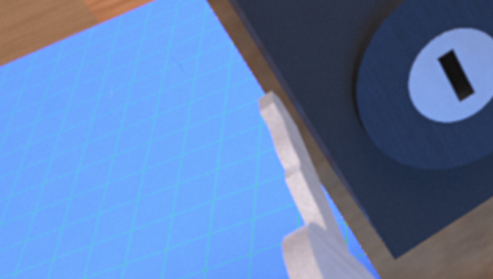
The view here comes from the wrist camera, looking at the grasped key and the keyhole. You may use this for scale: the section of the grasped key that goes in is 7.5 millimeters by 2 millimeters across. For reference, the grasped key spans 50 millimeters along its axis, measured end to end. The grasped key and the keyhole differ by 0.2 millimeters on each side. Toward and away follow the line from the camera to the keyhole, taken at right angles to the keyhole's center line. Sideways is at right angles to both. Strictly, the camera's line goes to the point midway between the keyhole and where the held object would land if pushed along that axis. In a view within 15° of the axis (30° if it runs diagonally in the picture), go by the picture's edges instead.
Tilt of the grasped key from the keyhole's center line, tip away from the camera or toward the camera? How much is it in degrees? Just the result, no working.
toward, 18°
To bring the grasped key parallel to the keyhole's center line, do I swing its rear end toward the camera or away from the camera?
toward
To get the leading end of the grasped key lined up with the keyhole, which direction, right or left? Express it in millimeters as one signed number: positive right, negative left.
20.1
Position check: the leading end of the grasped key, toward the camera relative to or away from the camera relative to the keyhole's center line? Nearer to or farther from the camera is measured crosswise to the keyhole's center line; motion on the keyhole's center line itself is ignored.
toward
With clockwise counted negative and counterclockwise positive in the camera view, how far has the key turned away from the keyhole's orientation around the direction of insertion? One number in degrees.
+6°
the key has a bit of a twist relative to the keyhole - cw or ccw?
ccw
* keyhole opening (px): (456, 75)
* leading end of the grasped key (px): (269, 99)
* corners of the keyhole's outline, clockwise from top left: (436, 58), (452, 48), (475, 92), (459, 102)
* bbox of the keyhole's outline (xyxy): [436, 48, 475, 102]
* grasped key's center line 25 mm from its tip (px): (337, 265)
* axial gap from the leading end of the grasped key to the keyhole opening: 2.5 mm
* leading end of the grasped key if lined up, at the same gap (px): (464, 83)
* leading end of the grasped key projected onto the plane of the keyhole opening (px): (263, 90)
